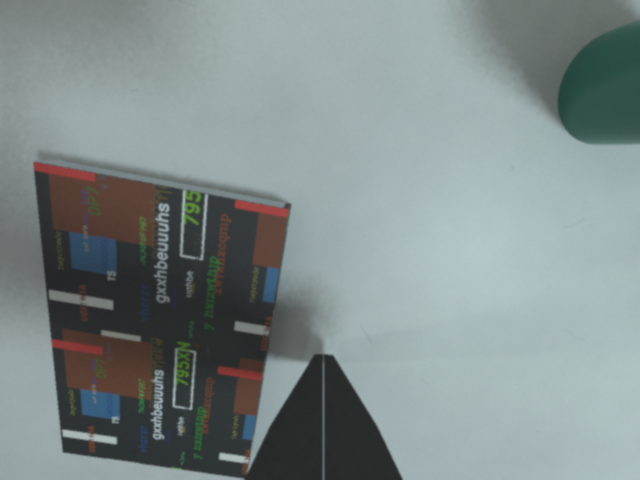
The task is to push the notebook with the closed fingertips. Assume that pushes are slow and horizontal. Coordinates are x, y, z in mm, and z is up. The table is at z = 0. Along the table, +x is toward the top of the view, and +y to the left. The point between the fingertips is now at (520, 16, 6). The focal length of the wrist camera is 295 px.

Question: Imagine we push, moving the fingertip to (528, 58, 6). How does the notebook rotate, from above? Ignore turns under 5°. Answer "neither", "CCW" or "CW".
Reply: neither

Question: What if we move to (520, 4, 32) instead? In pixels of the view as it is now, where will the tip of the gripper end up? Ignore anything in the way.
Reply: (357, 416)

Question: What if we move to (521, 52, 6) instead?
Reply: (240, 360)

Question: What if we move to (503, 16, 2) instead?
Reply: (323, 388)

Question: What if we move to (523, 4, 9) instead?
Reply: (352, 363)
